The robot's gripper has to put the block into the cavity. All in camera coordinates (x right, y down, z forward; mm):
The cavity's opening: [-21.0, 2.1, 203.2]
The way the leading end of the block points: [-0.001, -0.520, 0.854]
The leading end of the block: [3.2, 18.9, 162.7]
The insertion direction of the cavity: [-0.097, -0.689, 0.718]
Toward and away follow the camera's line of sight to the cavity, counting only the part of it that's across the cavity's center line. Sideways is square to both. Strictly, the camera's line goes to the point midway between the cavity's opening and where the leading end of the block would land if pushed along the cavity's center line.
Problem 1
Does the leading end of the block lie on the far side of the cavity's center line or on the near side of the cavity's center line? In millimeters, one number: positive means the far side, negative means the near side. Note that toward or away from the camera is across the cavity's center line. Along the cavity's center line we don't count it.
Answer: -15.4
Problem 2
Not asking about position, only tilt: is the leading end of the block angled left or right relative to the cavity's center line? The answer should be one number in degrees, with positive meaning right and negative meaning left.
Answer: 5
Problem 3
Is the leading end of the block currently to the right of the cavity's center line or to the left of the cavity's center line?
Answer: right
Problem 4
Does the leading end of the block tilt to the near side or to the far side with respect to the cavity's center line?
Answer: far side
